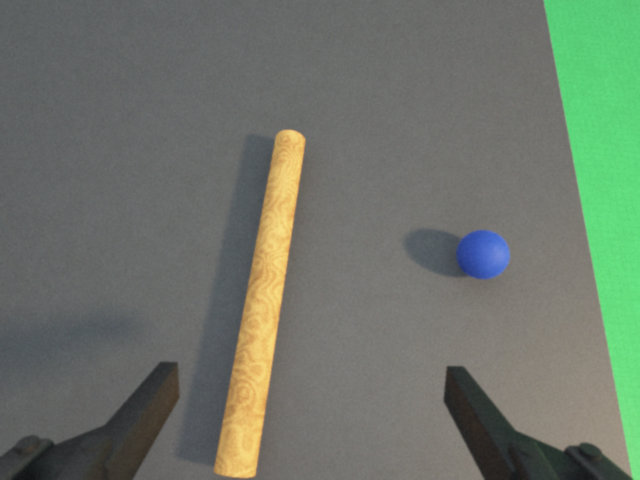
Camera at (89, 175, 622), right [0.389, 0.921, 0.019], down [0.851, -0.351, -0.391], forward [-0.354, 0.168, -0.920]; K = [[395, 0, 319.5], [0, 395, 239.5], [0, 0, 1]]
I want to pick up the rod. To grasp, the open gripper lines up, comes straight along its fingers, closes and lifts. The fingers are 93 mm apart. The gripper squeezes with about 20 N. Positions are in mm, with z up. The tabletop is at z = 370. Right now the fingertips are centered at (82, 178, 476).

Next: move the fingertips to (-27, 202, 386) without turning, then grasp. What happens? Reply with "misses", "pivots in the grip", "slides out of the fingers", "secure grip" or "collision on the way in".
secure grip
